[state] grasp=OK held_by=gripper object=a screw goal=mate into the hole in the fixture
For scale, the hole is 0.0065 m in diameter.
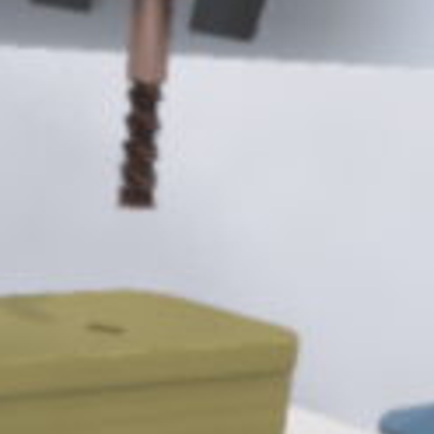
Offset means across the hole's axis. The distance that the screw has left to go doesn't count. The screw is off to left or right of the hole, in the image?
Right

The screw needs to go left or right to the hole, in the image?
Left

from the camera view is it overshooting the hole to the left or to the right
to the right

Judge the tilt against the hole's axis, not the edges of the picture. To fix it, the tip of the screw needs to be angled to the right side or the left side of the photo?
It needs to be angled to the left side.

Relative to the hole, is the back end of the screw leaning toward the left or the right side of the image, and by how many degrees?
Toward the left side, 2 degrees

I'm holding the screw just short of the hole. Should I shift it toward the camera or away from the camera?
I should shift it away from the camera.

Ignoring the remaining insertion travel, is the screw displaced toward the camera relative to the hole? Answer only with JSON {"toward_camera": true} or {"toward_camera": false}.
{"toward_camera": true}

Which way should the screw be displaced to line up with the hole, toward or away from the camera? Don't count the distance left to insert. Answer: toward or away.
away
